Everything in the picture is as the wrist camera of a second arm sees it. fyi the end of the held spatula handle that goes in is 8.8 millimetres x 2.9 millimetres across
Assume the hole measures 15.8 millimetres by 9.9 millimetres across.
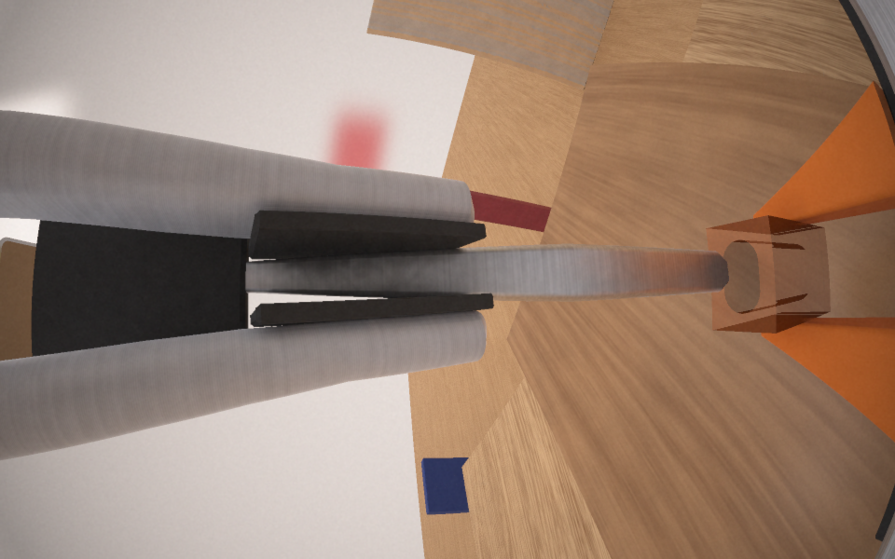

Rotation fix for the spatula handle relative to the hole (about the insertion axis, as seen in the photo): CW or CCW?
CW

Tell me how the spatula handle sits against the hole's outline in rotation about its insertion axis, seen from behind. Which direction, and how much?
Counterclockwise, 4.3 degrees

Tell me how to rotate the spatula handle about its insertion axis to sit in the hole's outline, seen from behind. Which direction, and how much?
Clockwise, 4.3 degrees

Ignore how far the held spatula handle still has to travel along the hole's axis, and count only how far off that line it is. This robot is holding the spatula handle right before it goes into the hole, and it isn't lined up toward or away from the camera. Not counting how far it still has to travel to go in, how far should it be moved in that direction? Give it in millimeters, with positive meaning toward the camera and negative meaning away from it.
+4 mm

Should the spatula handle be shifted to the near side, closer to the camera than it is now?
Yes

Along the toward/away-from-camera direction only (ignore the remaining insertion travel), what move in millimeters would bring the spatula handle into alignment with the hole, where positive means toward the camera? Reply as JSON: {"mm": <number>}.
{"mm": 4}

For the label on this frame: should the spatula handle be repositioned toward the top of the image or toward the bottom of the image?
Bottom

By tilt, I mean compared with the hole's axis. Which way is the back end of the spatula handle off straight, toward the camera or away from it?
Toward the camera, by 1.8°.

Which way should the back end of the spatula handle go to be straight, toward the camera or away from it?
Away from the camera, by 1.8°.

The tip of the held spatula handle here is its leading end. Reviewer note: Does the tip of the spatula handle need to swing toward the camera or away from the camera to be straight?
The tip needs to swing 1.8° toward the camera.
